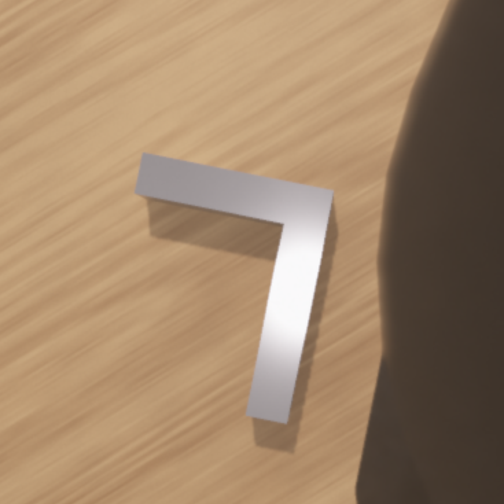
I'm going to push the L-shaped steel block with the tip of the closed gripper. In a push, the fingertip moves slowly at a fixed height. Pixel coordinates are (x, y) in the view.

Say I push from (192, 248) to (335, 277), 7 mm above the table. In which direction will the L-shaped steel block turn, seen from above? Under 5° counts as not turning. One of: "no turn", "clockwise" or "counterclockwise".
no turn
